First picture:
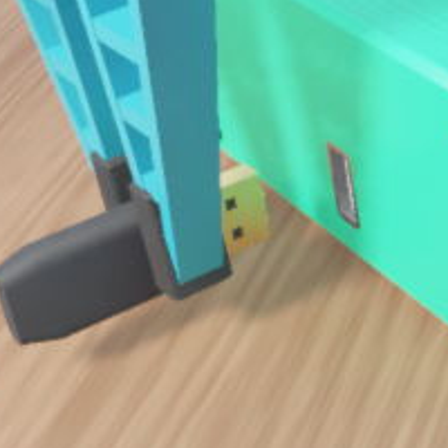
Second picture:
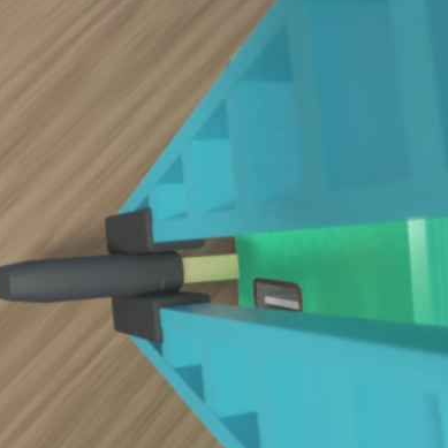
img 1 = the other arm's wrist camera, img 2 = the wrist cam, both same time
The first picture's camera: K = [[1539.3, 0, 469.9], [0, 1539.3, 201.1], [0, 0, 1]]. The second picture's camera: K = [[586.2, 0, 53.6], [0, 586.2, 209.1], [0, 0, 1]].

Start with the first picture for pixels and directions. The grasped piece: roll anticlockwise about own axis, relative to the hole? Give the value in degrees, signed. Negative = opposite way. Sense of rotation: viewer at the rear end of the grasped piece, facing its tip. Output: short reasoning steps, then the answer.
Across its tip, its midline runs from (251, 167) to (266, 232)
Matched to the hole, that would run from (253, 168) to (265, 231)
So it's rolled about 4° anticlockwise
=> 4
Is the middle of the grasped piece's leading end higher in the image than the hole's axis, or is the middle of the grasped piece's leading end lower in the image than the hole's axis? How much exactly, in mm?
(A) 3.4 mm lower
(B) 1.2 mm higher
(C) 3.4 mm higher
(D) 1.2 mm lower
C
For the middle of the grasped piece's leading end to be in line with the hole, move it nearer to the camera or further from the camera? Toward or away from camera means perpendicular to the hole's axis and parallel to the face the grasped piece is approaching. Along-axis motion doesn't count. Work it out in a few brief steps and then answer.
The first picture: tip at (259, 200), hole at (343, 186)
The second picture: tip at (220, 266), hole at (276, 298)
Let g be the gap along the axis, d the offset away from the first picture's camera, and s the offset downward in the first picture
s ≈ -3.4 mm
In the first picture it looks 13.1 mm out along the axis: 0.92 g + 0.39 d = 13.1
In the second picture it looks -7.2 mm across the axis (down is positive): -0.92 d + 0.39 s = -7.2
Solving: g = 11.5 mm, d = 6.4 mm
=> nearer
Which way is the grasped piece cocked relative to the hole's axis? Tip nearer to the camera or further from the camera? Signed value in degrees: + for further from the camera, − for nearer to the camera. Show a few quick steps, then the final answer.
Tip at (259, 200)
30 mm back along its center line: (84, 274)
If it were straight, that would be at (86, 276)
The difference has a component of 0.3 px further from the camera
At about 1.56 px/mm, that's 0.3 / 1.56 = 0.2 mm
Its rear end leans asin(0.2 / 30) = 0° that way
=> 0
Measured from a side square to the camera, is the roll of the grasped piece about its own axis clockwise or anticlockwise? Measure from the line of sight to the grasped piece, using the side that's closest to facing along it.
clockwise
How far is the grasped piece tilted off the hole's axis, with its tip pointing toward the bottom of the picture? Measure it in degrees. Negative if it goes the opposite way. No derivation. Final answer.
1
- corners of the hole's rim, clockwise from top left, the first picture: (329, 146), (346, 158), (357, 224), (340, 212)
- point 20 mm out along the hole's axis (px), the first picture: (233, 235)
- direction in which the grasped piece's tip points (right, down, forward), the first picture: [0.81, -0.37, 0.45]
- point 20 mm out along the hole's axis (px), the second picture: (185, 308)
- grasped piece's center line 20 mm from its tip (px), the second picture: (124, 273)
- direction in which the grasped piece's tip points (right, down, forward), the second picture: [0.95, -0.04, 0.30]
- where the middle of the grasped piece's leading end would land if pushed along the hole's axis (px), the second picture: (272, 261)
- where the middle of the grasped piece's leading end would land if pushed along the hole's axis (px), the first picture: (320, 172)
